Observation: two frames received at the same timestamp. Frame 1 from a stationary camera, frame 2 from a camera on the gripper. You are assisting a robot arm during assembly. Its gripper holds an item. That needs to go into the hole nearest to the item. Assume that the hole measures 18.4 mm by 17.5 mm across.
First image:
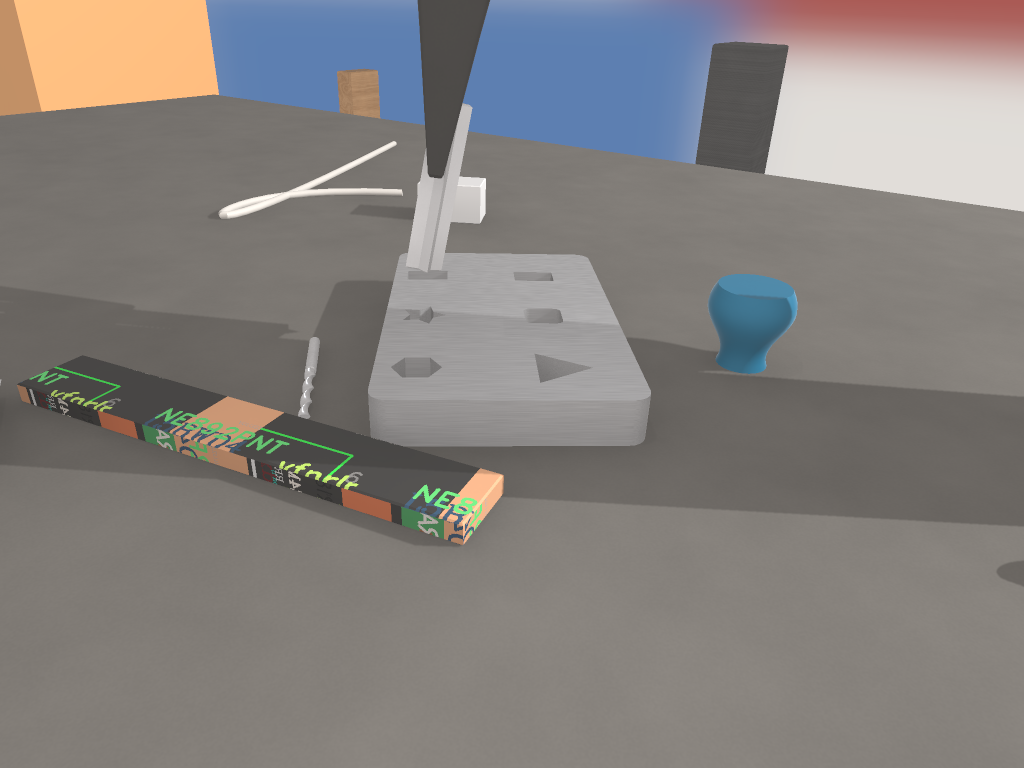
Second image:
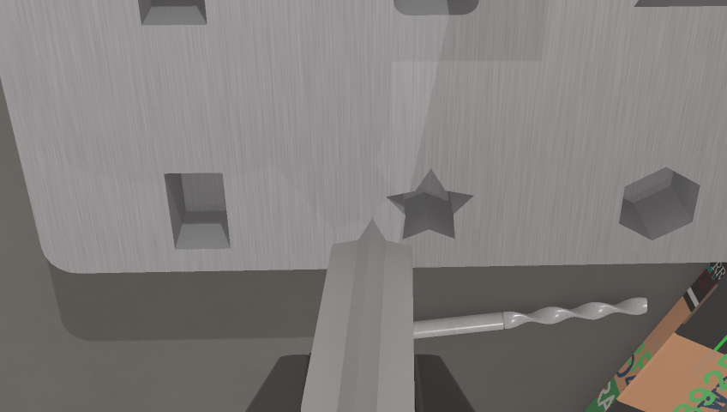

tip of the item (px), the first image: (421, 267)
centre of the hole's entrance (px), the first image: (422, 314)
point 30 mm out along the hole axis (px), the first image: (421, 244)
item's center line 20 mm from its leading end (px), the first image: (430, 221)
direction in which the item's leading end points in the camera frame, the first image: [-0.22, 0.89, 0.40]
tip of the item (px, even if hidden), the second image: (372, 255)
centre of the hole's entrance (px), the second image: (429, 208)
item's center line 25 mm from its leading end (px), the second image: (366, 316)
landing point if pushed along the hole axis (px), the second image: (370, 211)
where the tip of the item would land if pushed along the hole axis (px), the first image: (422, 303)
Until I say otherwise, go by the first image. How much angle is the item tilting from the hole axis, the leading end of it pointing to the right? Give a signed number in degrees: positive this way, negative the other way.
-11
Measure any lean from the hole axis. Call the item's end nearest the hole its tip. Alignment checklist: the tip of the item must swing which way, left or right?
right
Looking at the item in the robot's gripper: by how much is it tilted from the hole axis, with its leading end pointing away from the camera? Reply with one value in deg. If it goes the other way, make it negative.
-3
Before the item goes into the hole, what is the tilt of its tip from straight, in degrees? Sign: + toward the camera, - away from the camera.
+3°
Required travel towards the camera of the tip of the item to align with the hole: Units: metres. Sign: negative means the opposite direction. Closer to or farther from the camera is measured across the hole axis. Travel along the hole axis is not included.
+0.012
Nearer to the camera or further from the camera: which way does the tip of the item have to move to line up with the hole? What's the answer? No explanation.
nearer
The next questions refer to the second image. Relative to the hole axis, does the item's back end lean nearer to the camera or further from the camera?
nearer
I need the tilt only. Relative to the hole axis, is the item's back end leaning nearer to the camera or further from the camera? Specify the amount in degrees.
11° nearer
